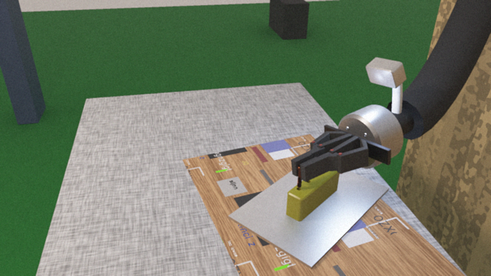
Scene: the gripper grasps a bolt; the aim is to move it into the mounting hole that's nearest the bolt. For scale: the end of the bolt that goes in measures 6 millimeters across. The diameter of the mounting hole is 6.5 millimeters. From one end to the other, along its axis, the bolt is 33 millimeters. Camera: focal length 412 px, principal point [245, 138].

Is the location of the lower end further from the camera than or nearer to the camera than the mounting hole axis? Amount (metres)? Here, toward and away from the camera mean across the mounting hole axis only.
Can't tell exactly from this view: somewhere between 0.0060 m nearer and 0.0040 m further. A closer look or another angle would help.
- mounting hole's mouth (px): [298, 188]
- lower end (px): [299, 186]
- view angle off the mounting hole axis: 54°
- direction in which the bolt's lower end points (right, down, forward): [-0.01, 0.87, 0.50]
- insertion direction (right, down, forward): [-0.01, 0.87, 0.50]
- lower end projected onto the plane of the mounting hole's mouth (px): [298, 188]
